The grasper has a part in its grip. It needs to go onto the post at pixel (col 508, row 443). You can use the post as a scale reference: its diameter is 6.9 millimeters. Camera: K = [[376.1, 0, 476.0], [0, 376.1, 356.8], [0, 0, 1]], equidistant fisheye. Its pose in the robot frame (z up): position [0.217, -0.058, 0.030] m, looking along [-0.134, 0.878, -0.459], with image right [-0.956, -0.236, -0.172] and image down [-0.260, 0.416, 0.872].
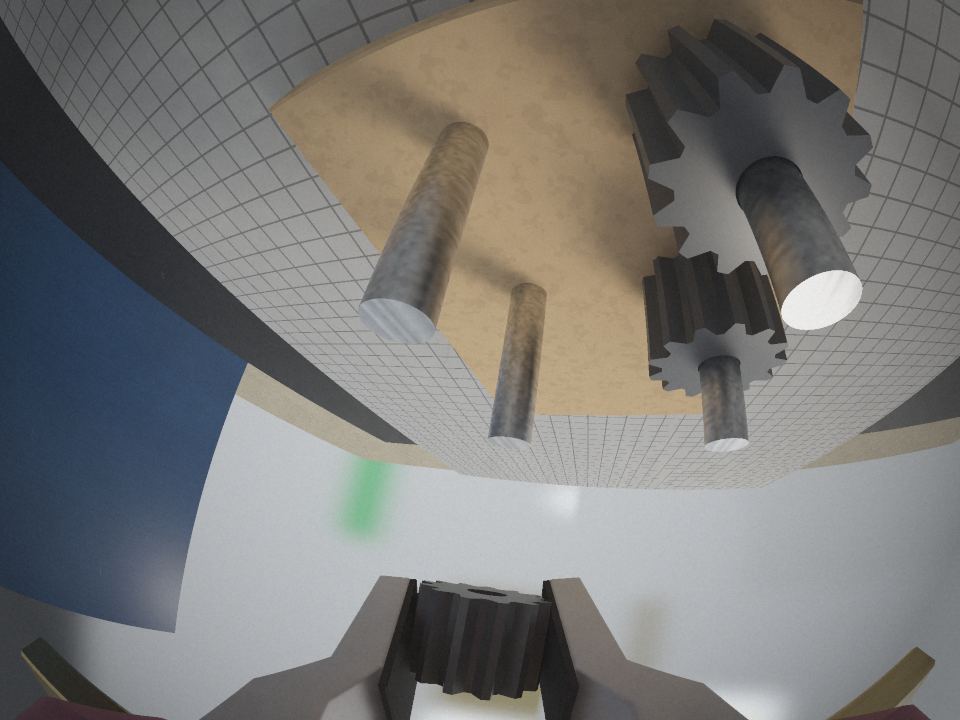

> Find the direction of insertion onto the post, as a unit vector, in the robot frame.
[0.00, 0.00, -1.00]
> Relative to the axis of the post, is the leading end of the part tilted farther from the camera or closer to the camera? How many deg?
Farther, 1°
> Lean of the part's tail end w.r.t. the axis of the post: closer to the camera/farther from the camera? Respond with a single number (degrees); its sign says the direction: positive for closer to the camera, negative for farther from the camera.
1
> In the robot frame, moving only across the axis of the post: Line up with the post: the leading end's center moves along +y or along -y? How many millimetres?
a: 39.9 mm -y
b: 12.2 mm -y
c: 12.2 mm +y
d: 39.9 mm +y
b
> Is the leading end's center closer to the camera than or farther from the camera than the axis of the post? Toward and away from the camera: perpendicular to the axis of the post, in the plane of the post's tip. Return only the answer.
Farther
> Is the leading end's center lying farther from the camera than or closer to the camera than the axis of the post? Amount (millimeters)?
Farther, 12.8 mm
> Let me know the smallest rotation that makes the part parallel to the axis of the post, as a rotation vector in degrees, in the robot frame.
[-2, 0, 0]
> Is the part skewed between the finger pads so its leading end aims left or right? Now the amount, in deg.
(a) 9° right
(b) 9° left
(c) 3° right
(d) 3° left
a
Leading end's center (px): (487, 592)
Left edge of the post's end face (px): (487, 440)
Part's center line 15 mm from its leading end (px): (473, 667)
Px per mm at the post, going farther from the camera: 1.7
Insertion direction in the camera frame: [0.17, -0.87, 0.46]
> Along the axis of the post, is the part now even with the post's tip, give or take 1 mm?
No
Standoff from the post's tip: 25.4 mm
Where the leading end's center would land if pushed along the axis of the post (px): (509, 461)
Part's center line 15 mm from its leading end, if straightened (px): (472, 666)
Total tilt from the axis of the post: 2°
